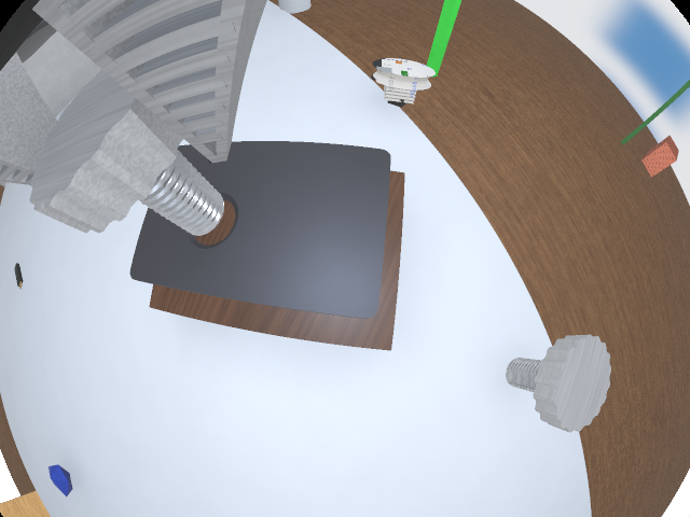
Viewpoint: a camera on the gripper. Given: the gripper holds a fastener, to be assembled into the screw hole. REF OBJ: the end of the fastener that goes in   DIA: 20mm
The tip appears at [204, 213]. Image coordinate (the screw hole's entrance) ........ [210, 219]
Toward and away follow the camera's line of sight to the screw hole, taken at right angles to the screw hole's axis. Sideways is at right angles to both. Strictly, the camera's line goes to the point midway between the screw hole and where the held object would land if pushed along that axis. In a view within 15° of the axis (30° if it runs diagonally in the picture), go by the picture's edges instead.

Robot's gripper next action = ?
Swing the fastener's back end 2° up in the image, pivoting on its tip. Then push it straight in.

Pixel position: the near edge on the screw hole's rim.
[226, 233]

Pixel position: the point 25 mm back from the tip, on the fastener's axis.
[167, 183]

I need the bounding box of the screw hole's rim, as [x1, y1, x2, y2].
[189, 196, 233, 243]

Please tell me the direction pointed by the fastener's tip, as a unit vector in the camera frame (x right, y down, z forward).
[0.03, 0.19, 0.98]

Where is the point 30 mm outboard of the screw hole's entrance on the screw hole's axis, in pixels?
[171, 183]

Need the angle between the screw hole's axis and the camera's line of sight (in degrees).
37

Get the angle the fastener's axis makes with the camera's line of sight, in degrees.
41

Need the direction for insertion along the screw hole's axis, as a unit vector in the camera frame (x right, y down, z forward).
[-0.01, 0.21, 0.98]

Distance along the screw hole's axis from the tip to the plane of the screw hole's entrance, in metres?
0.006 m

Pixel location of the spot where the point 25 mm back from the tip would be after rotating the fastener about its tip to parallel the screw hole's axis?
[169, 181]

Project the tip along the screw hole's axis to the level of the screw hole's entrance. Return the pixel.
[211, 219]
